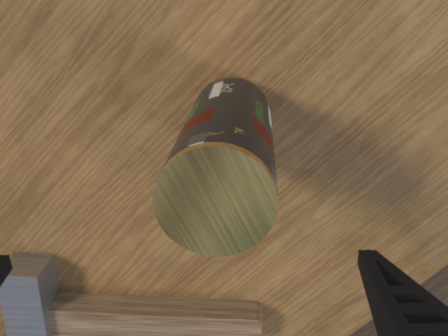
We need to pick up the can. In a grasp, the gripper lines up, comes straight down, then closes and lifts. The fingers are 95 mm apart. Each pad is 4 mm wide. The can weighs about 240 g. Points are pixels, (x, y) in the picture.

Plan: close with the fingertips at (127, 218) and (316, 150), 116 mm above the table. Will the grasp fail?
No
